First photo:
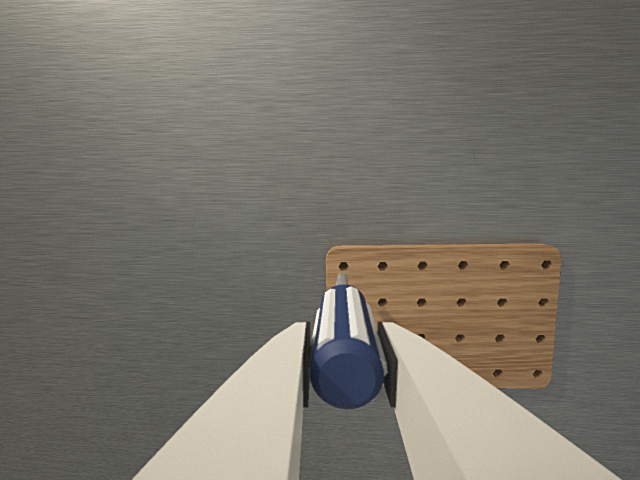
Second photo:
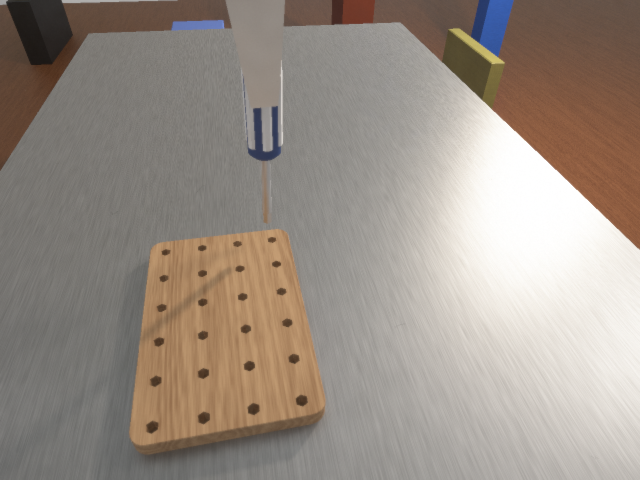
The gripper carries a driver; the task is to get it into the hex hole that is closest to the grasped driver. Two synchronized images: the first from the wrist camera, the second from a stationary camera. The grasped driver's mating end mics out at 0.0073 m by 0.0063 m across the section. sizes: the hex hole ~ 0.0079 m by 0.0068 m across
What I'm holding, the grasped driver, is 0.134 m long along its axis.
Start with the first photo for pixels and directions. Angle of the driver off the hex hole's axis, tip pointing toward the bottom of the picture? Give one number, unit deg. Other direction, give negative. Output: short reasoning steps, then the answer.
Tip at (342,276)
50 mm back along its center line: (343,298)
If it were straight, that would be at (341,300)
The difference has a component of 2.4 px toward the top of the picture
At about 1.74 px/mm, that's 2.4 / 1.74 = 1.4 mm
Its back end leans asin(1.4 / 50) = 2° that way, so its tip points toward the bottom of the picture
=> 2

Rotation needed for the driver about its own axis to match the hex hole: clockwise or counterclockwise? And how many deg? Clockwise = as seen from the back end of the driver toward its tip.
2 degrees counterclockwise

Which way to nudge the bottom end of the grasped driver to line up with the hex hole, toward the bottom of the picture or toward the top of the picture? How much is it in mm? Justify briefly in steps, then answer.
Tip at (342,276), hex hole at (343,266)
Gap along the axis ≈ 19.3 mm
Pushed straight in, it lands at (342,269)
Its miss has a component of 3.3 px toward the bottom of the picture
Scale that way ≈ 1.29 px/mm
Offset = 3.3 / 1.29 = 2.6 mm
=> 2.6 mm up
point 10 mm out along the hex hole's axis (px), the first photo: (343,269)
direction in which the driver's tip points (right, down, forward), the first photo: [0.05, -0.13, 0.99]
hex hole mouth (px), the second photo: (271,239)
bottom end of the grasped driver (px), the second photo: (267,221)
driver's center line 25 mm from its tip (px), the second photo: (266,195)
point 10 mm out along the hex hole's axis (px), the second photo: (271,230)
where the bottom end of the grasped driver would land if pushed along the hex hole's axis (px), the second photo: (268,239)

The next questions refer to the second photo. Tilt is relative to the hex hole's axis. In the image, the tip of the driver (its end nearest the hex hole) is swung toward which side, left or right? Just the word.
left

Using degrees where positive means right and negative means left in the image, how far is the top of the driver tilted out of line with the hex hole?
2°
